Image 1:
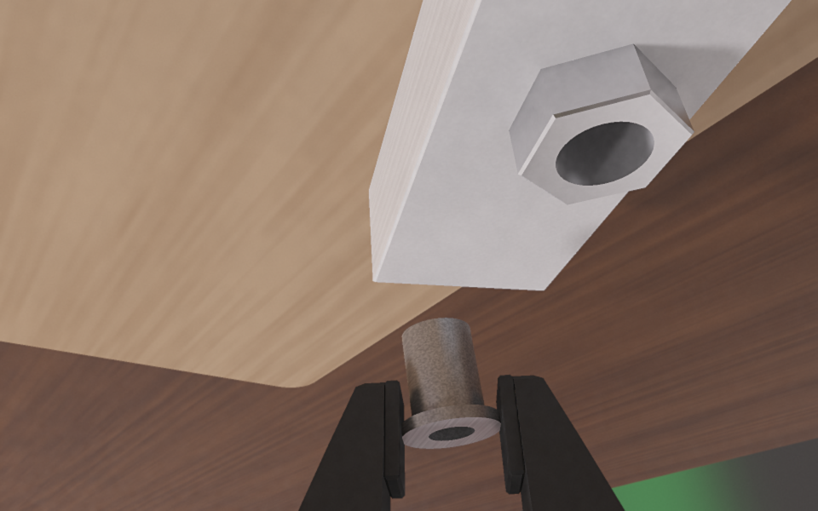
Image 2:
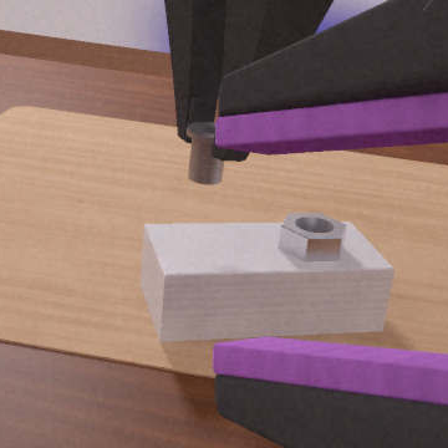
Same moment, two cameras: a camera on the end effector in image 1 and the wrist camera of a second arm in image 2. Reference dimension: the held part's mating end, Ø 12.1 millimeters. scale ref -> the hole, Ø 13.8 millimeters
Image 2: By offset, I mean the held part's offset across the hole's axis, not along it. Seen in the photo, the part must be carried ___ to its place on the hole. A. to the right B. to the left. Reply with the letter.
A
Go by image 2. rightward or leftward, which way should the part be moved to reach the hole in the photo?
rightward
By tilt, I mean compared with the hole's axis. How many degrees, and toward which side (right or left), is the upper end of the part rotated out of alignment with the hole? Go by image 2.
2° to the right
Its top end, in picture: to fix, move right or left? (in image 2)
left
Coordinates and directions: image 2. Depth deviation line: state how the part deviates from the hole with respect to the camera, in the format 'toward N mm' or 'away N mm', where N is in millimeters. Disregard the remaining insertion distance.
away 3 mm
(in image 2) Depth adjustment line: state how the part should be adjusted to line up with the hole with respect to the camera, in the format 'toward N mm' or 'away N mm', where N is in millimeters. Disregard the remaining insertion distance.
toward 3 mm
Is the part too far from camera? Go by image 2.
Yes
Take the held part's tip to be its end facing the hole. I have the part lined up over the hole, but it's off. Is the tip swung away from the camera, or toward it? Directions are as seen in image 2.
Away from the camera.
